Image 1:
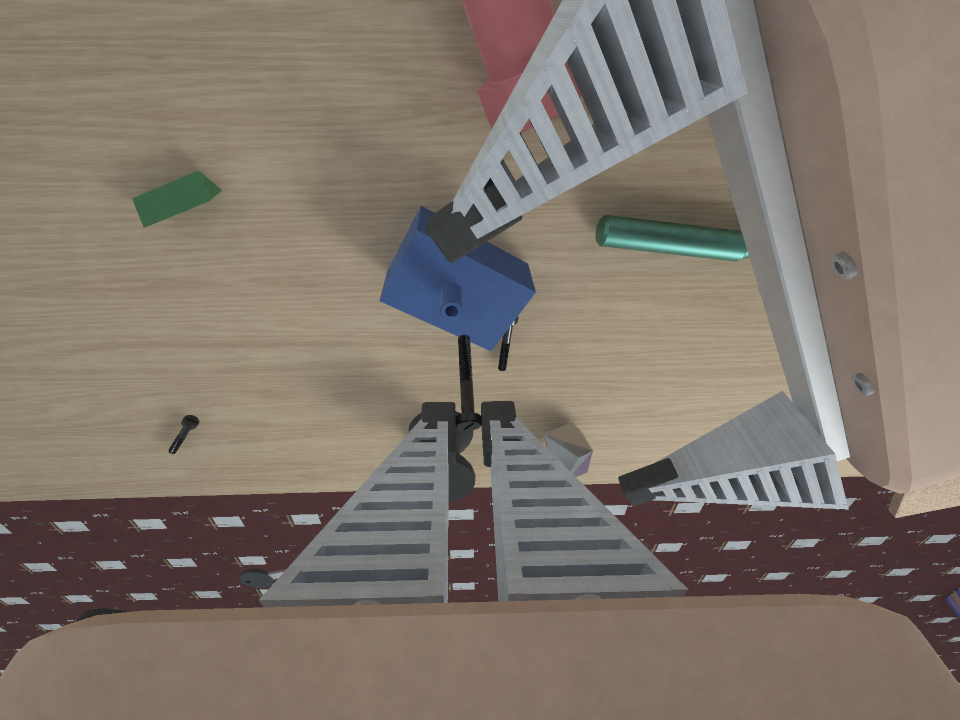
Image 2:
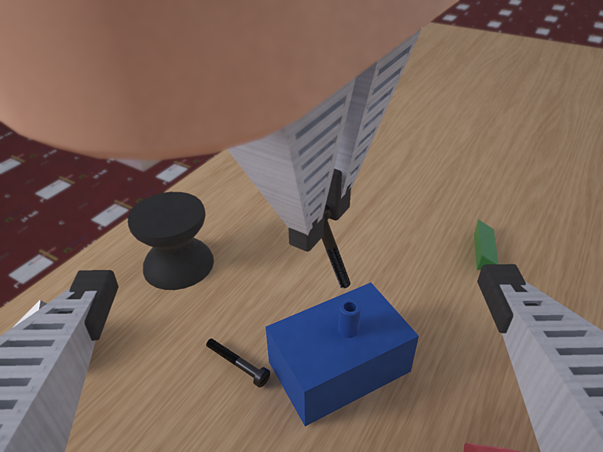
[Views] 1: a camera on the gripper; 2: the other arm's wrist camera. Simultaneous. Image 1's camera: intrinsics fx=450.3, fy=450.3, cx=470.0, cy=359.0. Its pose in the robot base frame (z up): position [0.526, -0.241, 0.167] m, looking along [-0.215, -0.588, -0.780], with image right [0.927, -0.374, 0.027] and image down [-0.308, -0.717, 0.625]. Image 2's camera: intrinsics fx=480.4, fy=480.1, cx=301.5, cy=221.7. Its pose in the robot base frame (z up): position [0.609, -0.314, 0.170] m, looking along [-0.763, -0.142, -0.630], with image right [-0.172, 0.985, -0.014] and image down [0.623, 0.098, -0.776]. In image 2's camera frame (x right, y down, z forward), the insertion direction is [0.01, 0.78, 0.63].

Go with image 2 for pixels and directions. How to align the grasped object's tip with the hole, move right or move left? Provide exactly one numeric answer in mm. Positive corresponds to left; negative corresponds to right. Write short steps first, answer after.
Leading end at x=345, y=284, hole at x=350, y=306
Gap along the axis ≈ 14.6 mm
Pushed straight in, it lands at x=343, y=313
Its miss has a component of 6.2 px left
Scale that way ≈ 2.79 px/mm
Offset = 6.2 / 2.79 = 2.2 mm
=> -2.2

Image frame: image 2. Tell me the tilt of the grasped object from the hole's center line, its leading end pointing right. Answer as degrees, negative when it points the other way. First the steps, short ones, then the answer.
Leading end at x=345, y=284
20 mm back along its center line: x=327, y=236
If it were straight, that would be at x=348, y=240
The difference has a component of 21.2 px left
At about 3.18 px/mm, that's 21.2 / 3.18 = 6.7 mm
Its rear end leans asin(6.7 / 20) = 20° that way, so its leading end points right
=> +20

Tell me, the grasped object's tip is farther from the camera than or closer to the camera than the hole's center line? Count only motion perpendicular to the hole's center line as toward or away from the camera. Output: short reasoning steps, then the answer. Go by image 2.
Image 2: leading end at x=345, y=284, hole at x=350, y=306
Image 1: leading end at x=464, y=337, hole at x=451, y=311
Let g be the gap along the axis, d the offset away from image 2's camera, and s the offset to the right in image 2
s ≈ -2.2 mm
In image 2 it looks 7.0 mm out along the axis: 0.66 g + 0.75 d + 0.01 s = 7.0
In image 1 it looks 4.1 mm across the axis (right is positive): -0.89 d - 0.45 s = 4.1
Solving: g = 14.6 mm, d = -3.5 mm
=> closer

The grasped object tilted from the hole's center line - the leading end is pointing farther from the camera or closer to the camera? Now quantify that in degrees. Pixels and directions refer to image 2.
8° closer
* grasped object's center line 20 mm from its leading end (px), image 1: x=467, y=394
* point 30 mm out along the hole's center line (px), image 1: x=450, y=367
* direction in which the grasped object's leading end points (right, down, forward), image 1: [-0.05, -0.86, 0.51]
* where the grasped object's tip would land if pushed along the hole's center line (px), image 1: x=463, y=312
